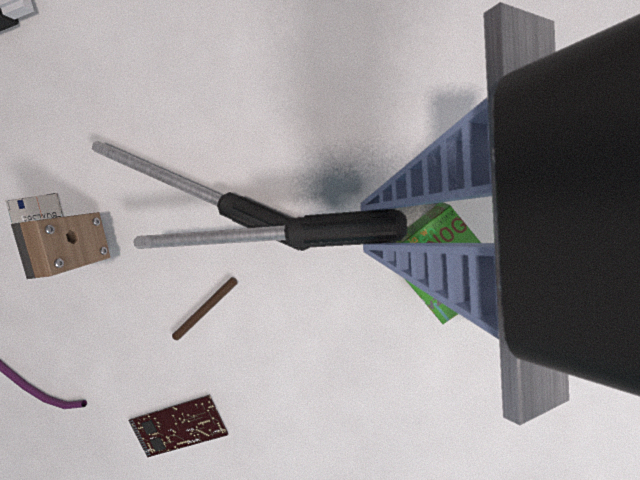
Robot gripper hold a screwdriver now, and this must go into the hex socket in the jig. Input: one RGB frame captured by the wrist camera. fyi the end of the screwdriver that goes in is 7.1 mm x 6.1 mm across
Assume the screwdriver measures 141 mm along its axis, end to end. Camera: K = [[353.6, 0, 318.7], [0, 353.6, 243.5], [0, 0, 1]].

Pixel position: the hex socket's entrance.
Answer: (72, 237)
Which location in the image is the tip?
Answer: (137, 242)
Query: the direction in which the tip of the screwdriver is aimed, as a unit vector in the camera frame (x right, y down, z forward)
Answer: [-0.98, 0.06, 0.18]
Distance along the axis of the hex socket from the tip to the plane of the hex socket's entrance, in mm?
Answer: 36.9 mm
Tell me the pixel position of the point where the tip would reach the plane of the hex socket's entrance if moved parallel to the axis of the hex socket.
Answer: (78, 249)
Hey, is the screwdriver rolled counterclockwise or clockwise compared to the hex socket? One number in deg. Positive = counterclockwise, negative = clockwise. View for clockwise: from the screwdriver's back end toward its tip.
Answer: -8
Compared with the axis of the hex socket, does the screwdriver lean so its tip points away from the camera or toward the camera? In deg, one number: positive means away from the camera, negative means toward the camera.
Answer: 1
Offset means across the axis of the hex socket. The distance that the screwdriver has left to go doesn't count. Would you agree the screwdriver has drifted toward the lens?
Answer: No
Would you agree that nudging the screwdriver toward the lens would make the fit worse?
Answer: No
